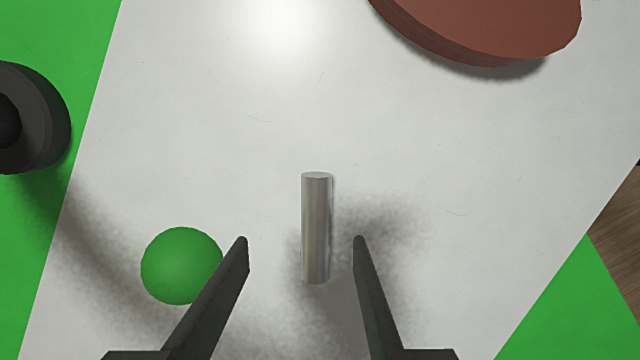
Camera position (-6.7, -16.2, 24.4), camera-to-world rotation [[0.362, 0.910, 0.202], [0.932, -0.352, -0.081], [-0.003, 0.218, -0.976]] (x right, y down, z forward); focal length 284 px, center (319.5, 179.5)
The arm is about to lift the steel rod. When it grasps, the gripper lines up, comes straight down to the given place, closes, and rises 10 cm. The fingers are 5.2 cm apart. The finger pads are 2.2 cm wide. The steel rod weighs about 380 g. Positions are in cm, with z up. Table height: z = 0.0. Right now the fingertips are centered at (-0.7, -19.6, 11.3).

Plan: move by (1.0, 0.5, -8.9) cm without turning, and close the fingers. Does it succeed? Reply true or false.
false

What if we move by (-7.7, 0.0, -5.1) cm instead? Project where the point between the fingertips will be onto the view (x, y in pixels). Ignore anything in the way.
(260, 110)

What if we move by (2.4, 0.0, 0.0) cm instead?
(318, 295)
